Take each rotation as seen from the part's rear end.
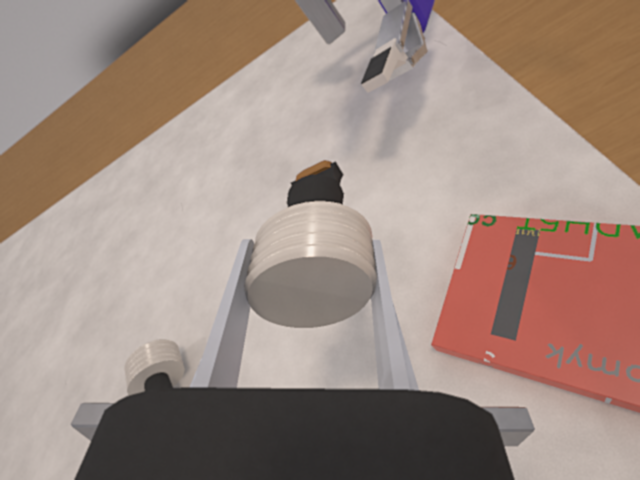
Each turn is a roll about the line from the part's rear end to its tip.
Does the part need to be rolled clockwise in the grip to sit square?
Yes

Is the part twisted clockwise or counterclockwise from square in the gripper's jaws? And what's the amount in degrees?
Counterclockwise, 29°
